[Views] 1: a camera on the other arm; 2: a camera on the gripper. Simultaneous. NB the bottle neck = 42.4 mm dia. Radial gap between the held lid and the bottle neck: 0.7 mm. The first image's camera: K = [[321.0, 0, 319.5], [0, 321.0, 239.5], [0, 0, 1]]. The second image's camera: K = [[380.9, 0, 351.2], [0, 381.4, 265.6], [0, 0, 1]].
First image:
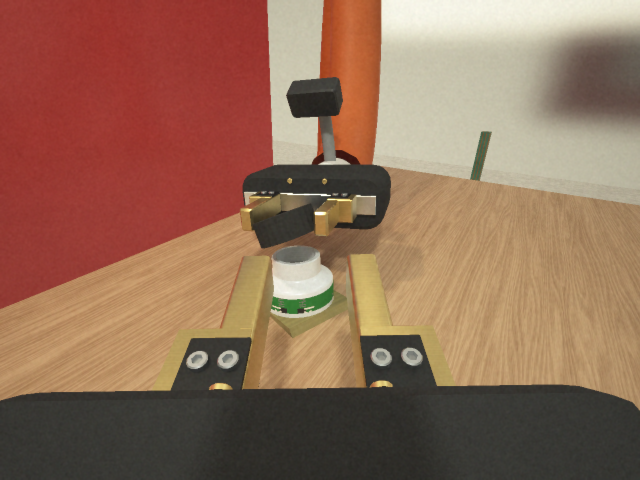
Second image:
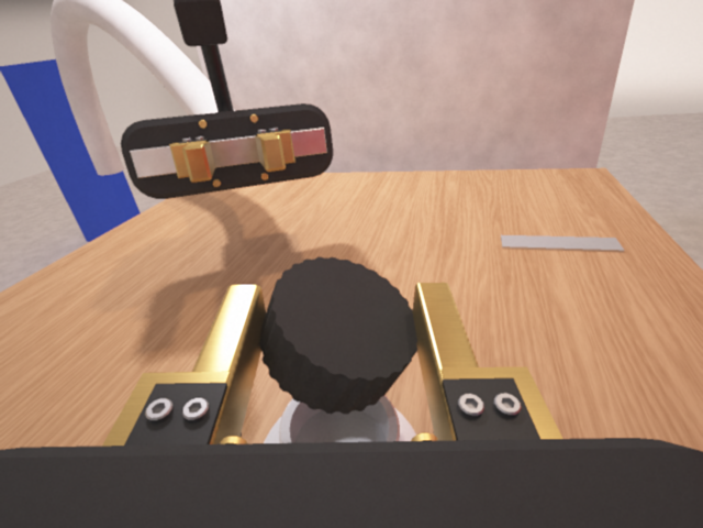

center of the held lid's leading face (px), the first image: (290, 237)
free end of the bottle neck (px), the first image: (295, 254)
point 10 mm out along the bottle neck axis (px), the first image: (295, 243)
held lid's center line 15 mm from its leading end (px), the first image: (284, 219)
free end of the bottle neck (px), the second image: (339, 423)
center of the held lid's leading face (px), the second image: (330, 346)
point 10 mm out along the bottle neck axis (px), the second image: (338, 405)
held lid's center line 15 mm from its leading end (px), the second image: (344, 319)
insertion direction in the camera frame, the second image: [0.01, 0.83, 0.56]
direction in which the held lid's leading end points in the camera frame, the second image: [-0.34, 0.71, 0.62]
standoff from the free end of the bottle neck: 22.1 mm
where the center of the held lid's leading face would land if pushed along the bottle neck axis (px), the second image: (332, 387)
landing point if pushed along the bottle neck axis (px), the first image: (292, 261)
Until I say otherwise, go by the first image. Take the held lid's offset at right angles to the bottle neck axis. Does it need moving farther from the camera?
Yes.
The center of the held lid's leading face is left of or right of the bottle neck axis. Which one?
left
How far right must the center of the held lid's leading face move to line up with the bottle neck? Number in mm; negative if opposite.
3.3
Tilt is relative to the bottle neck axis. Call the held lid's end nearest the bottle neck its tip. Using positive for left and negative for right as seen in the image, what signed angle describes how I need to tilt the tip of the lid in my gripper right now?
16°
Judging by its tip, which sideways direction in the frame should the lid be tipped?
Left
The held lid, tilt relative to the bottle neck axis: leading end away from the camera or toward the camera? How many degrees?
toward, 15°
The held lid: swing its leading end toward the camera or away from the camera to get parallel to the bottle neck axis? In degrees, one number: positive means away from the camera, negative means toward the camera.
15
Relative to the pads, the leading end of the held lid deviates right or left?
right
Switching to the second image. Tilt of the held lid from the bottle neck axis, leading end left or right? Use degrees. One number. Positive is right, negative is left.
-20
